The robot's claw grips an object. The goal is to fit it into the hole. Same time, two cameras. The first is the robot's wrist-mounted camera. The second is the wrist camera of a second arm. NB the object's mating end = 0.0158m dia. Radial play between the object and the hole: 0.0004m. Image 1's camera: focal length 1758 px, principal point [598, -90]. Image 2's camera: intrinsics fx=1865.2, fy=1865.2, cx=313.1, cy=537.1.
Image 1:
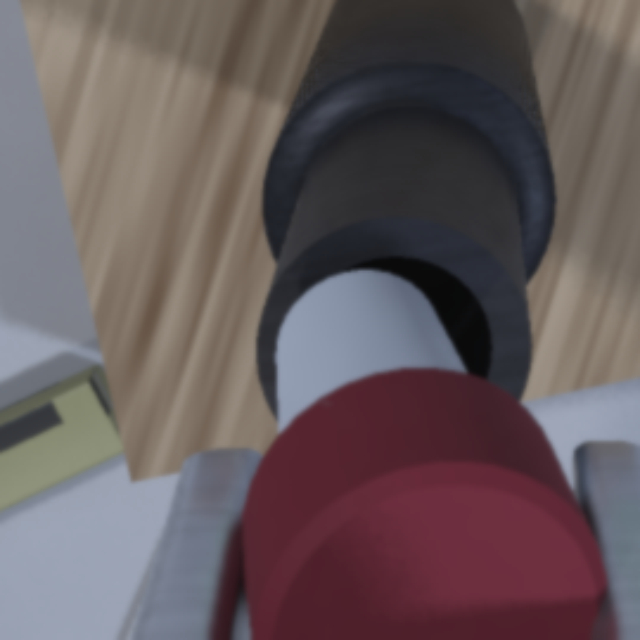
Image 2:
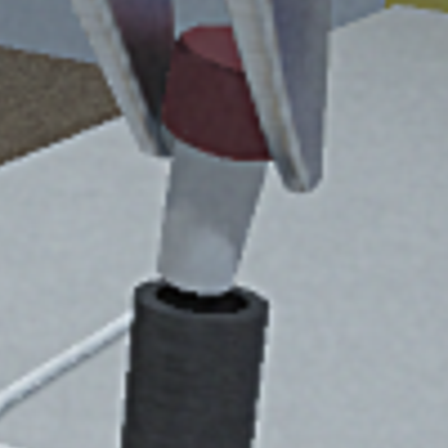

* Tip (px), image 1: [359, 347]
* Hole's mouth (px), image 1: [394, 350]
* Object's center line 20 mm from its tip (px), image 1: [392, 468]
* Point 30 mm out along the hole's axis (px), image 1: [378, 512]
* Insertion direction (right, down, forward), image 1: [-0.08, -0.12, 0.99]
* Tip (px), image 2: [194, 274]
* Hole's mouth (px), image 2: [202, 298]
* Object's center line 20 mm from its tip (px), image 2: [218, 167]
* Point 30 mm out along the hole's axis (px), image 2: [219, 124]
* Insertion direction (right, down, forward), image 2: [-0.12, 0.90, 0.41]
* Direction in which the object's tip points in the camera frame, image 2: [-0.23, 0.81, 0.54]
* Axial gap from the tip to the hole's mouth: 3.4 mm
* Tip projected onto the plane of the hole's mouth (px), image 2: [193, 292]
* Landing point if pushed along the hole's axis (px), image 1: [361, 332]

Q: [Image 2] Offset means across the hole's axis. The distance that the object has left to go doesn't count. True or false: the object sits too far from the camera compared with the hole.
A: True

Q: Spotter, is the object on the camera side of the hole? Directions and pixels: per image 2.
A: No

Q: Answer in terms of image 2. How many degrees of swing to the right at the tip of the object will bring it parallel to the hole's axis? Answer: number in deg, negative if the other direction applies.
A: 6

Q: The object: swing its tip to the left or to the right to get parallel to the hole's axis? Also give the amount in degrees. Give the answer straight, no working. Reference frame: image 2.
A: 6° right

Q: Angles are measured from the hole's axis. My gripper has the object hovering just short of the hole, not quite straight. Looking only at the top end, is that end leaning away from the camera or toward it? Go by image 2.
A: Toward the camera.

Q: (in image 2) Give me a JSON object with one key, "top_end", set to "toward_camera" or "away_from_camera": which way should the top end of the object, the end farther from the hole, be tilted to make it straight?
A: {"top_end": "away_from_camera"}

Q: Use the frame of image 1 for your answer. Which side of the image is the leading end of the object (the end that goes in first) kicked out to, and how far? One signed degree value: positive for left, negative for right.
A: 10°

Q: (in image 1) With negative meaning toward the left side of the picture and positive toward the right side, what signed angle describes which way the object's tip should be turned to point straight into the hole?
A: +10°

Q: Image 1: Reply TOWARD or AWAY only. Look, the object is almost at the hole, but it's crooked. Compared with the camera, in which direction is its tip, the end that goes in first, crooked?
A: TOWARD

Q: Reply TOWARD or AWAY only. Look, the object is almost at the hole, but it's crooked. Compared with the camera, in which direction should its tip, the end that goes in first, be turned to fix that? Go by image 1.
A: AWAY
